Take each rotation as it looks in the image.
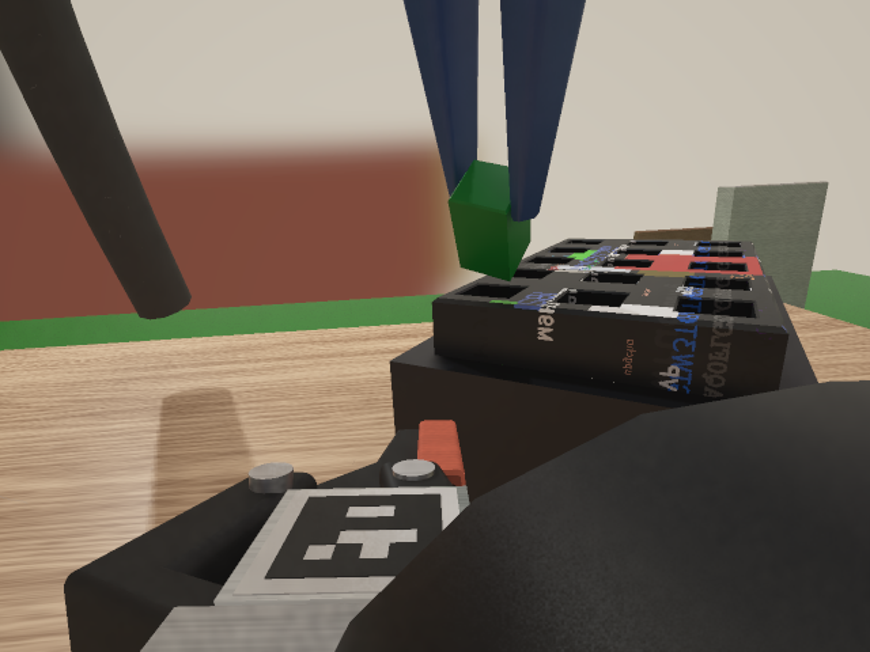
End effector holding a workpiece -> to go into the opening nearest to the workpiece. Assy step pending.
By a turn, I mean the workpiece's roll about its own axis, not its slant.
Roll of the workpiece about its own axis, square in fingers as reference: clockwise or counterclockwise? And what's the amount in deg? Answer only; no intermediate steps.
18° counterclockwise
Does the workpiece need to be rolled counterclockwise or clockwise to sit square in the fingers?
Clockwise
